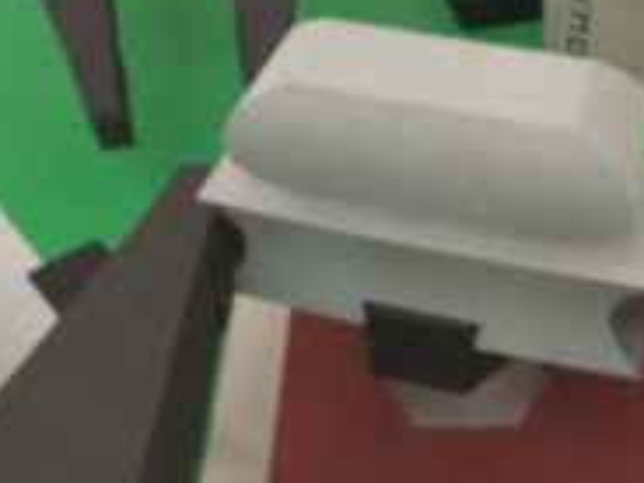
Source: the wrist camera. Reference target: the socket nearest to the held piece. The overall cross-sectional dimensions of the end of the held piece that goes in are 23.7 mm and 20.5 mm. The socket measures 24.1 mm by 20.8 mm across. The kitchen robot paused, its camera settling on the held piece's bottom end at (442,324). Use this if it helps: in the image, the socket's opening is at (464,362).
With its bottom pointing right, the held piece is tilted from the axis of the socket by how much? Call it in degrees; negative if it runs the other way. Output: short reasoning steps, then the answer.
Bottom at (442,324)
30 mm back along its center line: (441,139)
If it were straight, that would be at (440,128)
The difference has a component of 1.8 px right
At about 9.58 px/mm, that's 1.8 / 9.58 = 0.2 mm
Its rear end leans asin(0.2 / 30) = 0° that way
=> 0
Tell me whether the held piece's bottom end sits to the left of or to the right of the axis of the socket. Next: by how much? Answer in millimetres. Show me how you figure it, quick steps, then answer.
Bottom at (442,324), socket at (464,362)
Gap along the axis ≈ 6.6 mm
Pushed straight in, it lands at (443,359)
Its miss has a component of 21.2 px left
Scale that way ≈ 7.97 px/mm
Offset = 21.2 / 7.97 = 2.7 mm
=> 2.7 mm left
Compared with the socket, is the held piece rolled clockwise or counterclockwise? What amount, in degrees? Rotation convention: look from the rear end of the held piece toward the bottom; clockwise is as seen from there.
16° clockwise
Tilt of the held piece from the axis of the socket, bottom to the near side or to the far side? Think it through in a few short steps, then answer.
If it were straight, the held piece would be seen about 43° from end-on
It's seen about 40° from end-on
Its rear end leans 43 - 40 = 3° to the near side, so its bottom points to the far side
=> Far side
